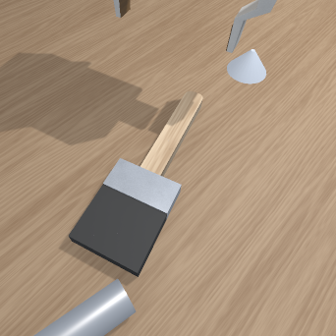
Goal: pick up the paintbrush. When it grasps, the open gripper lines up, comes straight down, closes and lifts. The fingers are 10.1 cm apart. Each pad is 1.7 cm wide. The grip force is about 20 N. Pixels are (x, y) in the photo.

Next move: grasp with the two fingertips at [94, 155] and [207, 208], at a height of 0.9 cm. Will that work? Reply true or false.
true
